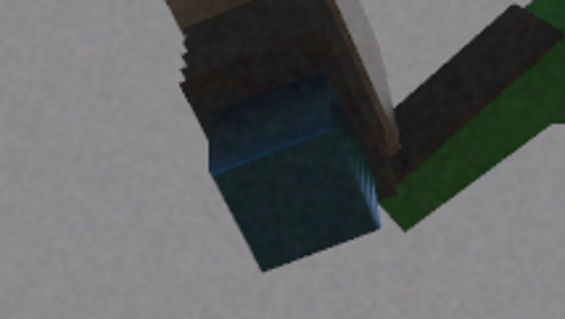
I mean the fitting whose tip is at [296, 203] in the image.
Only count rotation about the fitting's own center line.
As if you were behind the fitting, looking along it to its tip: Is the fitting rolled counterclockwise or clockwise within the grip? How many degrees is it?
Counterclockwise, 16°
